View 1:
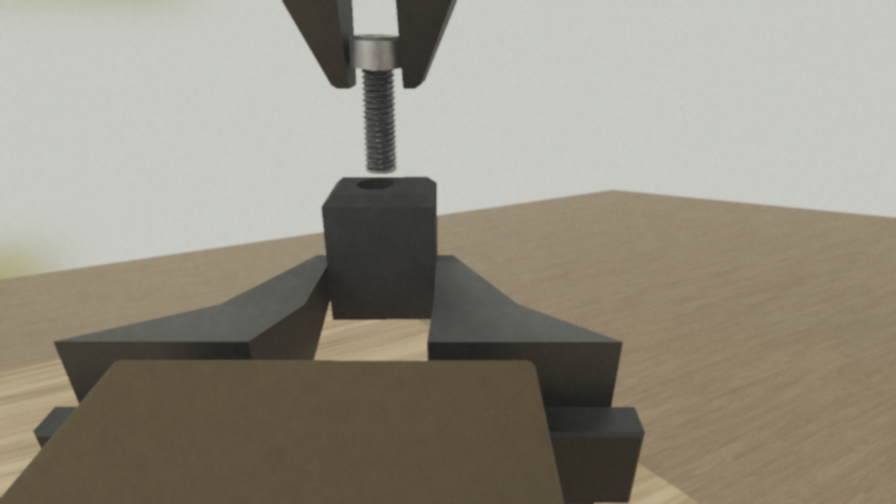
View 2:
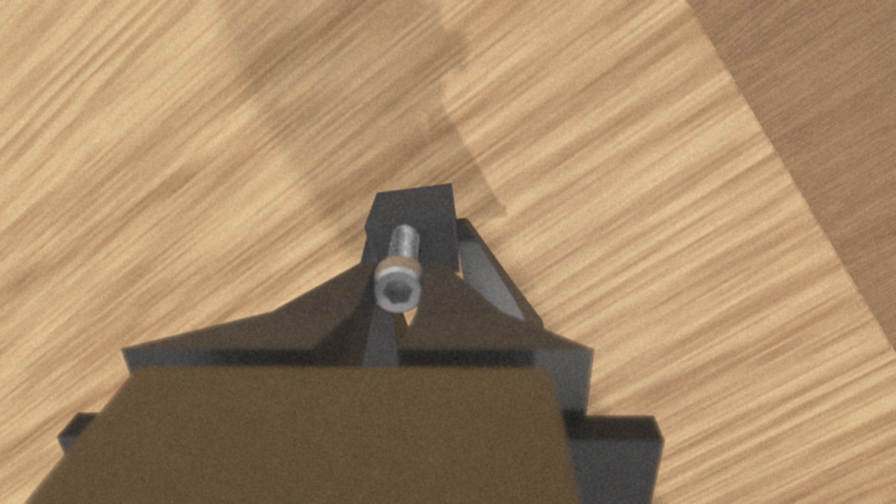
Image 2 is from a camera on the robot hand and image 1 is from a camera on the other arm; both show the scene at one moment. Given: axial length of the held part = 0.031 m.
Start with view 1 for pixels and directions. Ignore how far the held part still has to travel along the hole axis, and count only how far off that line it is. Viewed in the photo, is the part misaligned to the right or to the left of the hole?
Right

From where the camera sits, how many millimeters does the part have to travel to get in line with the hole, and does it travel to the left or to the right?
2 mm, to the left

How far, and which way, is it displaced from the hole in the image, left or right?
2 mm right

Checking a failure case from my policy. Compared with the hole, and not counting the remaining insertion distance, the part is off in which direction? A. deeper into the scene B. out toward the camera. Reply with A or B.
A
